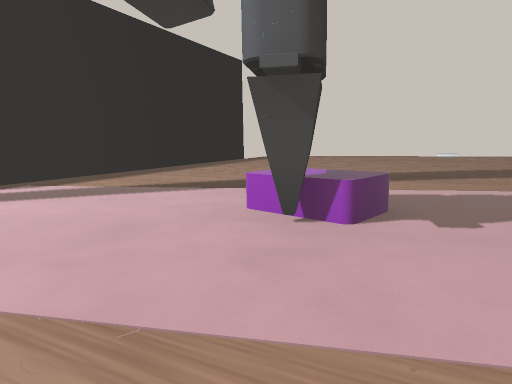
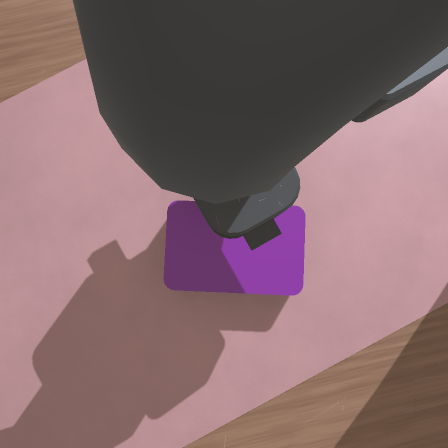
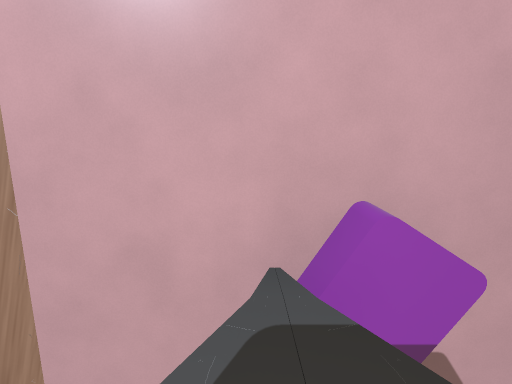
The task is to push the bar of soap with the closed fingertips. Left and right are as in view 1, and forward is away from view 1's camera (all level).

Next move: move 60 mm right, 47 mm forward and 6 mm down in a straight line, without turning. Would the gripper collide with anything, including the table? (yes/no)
yes
